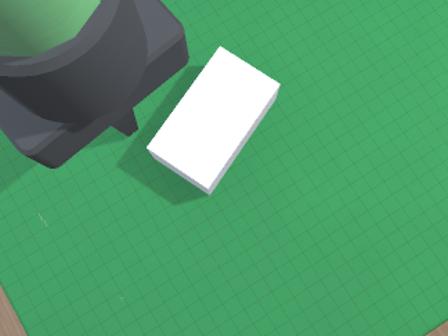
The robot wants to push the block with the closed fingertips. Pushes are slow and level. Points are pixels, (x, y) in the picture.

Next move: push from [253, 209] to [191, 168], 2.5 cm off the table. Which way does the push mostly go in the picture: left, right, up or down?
left

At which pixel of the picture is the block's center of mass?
[214, 122]

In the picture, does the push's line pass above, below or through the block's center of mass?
Below it

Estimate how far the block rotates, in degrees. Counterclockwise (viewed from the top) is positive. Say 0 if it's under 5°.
-20
